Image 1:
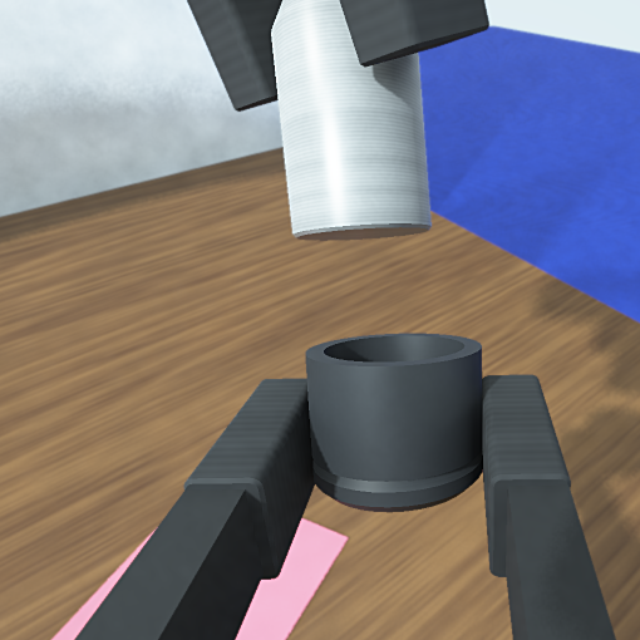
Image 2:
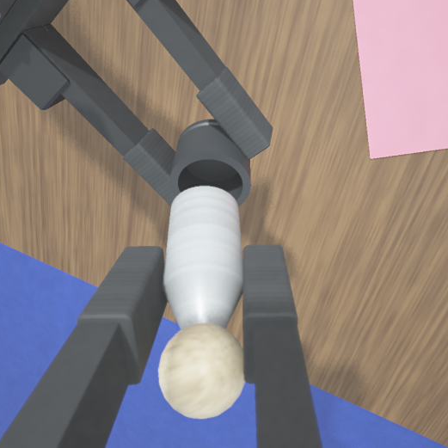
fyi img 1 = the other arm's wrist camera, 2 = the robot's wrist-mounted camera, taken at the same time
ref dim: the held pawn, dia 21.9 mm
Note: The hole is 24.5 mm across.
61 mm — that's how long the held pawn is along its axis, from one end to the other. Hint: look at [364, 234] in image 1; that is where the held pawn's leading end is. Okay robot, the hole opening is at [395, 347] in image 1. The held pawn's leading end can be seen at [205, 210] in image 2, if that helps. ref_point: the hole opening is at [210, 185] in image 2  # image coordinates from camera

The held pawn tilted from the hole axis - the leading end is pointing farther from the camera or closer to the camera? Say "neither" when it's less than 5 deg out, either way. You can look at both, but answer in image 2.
neither

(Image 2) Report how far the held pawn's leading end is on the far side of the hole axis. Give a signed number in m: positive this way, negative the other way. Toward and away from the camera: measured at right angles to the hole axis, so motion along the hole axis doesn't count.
-0.006

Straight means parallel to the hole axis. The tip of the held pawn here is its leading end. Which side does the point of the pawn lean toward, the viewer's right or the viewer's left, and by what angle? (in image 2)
The viewer's left, 3.7°
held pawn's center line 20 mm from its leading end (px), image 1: [352, 104]
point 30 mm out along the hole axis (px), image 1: [388, 170]
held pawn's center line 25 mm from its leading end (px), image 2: [204, 273]
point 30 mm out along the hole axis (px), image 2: [204, 247]
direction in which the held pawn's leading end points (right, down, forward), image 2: [-0.07, -0.70, 0.71]
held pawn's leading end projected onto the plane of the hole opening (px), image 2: [209, 173]
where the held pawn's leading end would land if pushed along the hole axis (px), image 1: [369, 352]

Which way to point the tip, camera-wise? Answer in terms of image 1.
Away from the camera.

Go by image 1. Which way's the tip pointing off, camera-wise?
Toward the camera.
